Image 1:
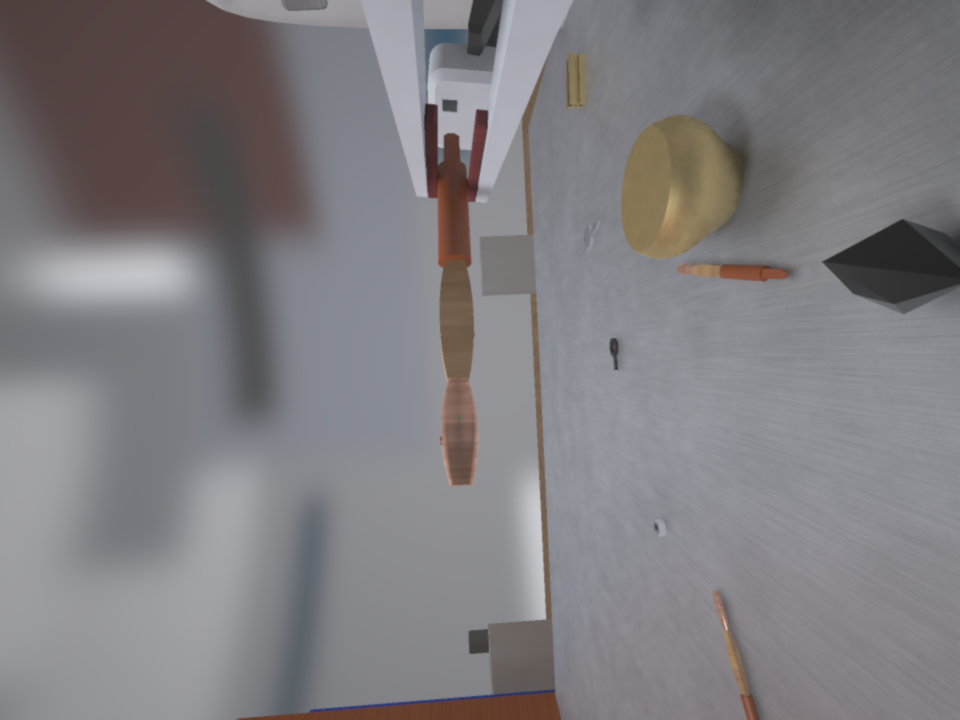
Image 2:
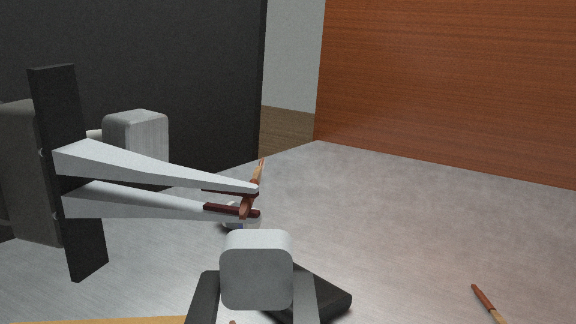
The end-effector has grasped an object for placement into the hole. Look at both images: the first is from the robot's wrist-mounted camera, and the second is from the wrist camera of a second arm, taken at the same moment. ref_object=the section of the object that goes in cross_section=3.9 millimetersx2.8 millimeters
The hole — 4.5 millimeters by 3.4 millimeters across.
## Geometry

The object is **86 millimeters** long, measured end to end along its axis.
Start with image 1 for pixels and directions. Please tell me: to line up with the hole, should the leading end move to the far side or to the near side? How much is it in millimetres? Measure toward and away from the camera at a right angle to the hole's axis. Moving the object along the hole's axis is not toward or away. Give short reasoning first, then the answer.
Image 1: leading end at (451, 135), hole at (449, 106)
Image 2: leading end at (241, 217), hole at (250, 242)
Let g be the gap along the axis, d the offset away from image 1's camera, and s the offset to the right in image 1
s ≈ 0.5 mm
In image 1 it looks 6.3 mm out along the axis: 0.49 g + 0.87 d = 6.3
In image 2 it looks -5.4 mm across the axis (right is positive): 0.98 d + 0.18 s = -5.4
Solving: g = 22.8 mm, d = -5.6 mm
Final answer: Far side, 5.6 mm

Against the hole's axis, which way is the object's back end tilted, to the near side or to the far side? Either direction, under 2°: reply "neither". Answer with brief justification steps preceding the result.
Leading end at (451, 135)
50 mm back along its center line: (455, 299)
If it were straight, that would be at (446, 292)
The difference has a component of 8.0 px to the far side
At about 3.18 px/mm, that's 8.0 / 3.18 = 2.5 mm
Its back end leans asin(2.5 / 50) = 3° that way, so its leading end points to the near side
Final answer: Far side

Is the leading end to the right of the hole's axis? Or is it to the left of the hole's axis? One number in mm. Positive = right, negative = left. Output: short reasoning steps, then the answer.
Leading end at (451, 135), hole at (449, 106)
Gap along the axis ≈ 22.8 mm
Pushed straight in, it lands at (452, 85)
Its miss has a component of 1.9 px right
Scale that way ≈ 3.53 px/mm
Offset = 1.9 / 3.53 = 0.5 mm
Final answer: 0.5

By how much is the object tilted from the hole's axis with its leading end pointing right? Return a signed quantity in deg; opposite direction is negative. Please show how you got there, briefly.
Leading end at (451, 135)
50 mm back along its center line: (455, 299)
If it were straight, that would be at (446, 292)
The difference has a component of 9.5 px right
At about 5.11 px/mm, that's 9.5 / 5.11 = 1.9 mm
Its back end leans asin(1.9 / 50) = 2° that way, so its leading end points left
Final answer: -2
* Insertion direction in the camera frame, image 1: [-0.02, -0.87, 0.49]
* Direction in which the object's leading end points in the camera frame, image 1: [-0.05, -0.89, 0.44]
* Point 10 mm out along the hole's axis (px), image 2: (252, 230)
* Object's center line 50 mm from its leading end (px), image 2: (256, 179)
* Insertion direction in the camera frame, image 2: [0.00, 0.31, -0.95]
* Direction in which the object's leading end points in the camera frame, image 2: [-0.05, 0.27, -0.96]
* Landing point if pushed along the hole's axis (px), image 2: (235, 244)

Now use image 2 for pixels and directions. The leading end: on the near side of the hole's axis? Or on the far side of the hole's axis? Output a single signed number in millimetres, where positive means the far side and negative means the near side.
1.7

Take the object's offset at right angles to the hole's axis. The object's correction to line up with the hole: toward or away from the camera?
Toward
